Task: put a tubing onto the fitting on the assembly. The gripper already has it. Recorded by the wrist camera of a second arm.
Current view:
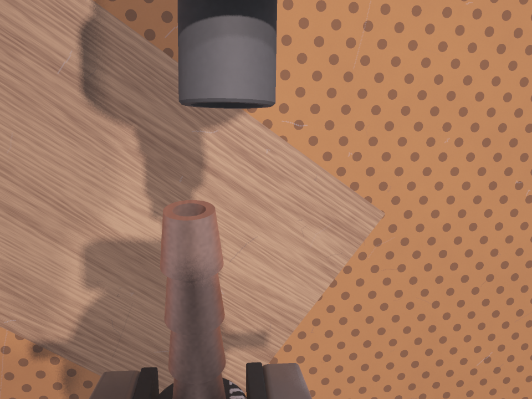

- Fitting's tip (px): (189, 209)
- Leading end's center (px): (227, 105)
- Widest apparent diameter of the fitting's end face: 52 px
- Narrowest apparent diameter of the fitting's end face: 20 px
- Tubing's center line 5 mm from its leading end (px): (227, 56)
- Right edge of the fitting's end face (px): (215, 208)
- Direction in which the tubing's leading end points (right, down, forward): [-0.01, 0.99, 0.14]
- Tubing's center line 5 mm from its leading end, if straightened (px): (226, 55)
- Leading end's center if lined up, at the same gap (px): (184, 110)
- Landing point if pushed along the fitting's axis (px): (228, 199)

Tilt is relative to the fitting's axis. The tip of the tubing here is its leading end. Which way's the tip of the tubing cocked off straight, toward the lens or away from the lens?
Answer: Toward

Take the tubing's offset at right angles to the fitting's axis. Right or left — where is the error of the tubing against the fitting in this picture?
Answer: Right

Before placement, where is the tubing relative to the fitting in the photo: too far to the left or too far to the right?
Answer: It's too far to the right.

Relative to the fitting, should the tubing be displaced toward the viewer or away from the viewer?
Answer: Toward the viewer

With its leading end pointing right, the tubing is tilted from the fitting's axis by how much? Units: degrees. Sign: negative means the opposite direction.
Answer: -1.7

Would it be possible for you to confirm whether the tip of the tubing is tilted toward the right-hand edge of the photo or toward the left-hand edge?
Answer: It is tilted toward the left-hand edge.
